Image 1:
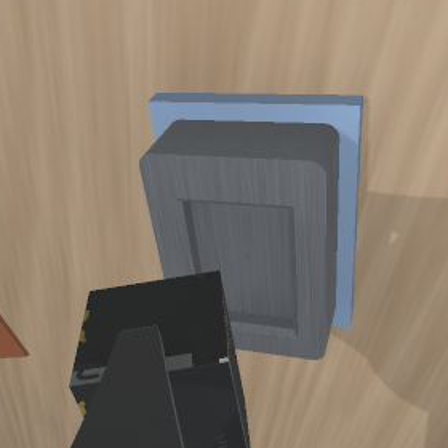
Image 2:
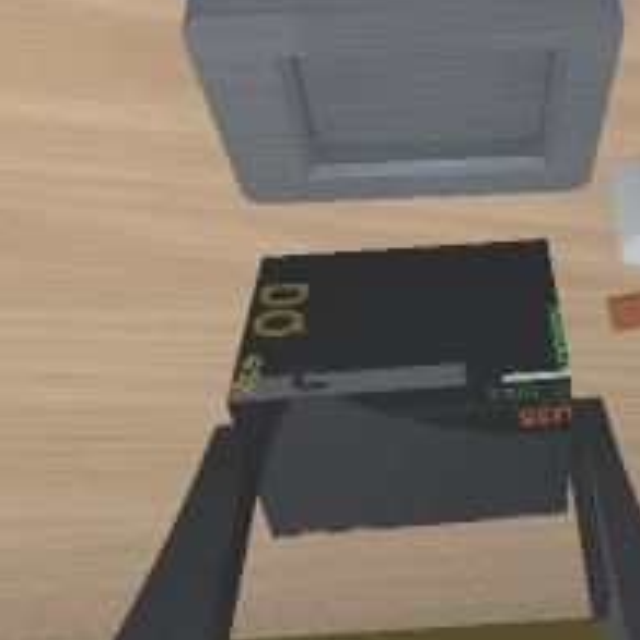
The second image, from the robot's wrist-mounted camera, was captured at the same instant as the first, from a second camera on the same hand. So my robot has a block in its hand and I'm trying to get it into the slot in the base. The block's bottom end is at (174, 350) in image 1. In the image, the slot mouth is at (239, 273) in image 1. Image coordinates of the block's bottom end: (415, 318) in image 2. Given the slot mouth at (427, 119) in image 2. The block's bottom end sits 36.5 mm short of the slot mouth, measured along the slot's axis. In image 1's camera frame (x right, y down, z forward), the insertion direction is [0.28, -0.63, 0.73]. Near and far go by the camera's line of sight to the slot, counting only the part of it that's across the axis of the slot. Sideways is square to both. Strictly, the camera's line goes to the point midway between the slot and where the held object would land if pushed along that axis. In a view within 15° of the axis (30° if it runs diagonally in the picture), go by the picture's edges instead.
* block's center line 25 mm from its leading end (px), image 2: (412, 441)
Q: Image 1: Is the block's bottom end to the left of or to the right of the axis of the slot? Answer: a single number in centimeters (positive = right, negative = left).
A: -0.65
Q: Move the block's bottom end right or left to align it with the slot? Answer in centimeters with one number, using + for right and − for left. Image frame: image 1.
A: +0.65
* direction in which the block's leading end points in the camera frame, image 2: [-0.08, -0.60, 0.79]
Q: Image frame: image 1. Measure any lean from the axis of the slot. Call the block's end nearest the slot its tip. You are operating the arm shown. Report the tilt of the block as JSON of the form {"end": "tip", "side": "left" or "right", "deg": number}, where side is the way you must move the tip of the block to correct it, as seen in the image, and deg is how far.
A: {"end": "tip", "side": "right", "deg": 18}
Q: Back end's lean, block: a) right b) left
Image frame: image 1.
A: a
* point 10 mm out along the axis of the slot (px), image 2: (429, 164)
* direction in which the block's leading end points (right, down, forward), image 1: [-0.08, -0.60, 0.79]
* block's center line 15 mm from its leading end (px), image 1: (173, 396)
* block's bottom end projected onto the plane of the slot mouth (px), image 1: (219, 261)
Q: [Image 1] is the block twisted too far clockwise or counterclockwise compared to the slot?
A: counterclockwise
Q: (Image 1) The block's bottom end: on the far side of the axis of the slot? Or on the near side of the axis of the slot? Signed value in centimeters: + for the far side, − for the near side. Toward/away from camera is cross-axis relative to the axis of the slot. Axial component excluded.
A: -0.07
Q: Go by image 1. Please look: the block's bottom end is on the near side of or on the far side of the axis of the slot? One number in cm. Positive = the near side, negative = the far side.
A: +0.07
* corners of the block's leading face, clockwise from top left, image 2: (262, 256), (547, 238), (546, 371), (297, 389)
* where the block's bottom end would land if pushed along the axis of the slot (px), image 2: (409, 139)
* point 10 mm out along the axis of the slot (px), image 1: (229, 294)
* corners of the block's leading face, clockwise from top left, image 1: (89, 290), (219, 270), (244, 399), (136, 415)
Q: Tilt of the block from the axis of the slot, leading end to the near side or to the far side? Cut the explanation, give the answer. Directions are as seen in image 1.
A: far side
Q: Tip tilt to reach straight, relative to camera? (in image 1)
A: 11° toward the camera.
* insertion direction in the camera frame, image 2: [-0.09, -0.85, 0.52]
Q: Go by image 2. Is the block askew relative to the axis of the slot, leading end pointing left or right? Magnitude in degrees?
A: right, 2 degrees
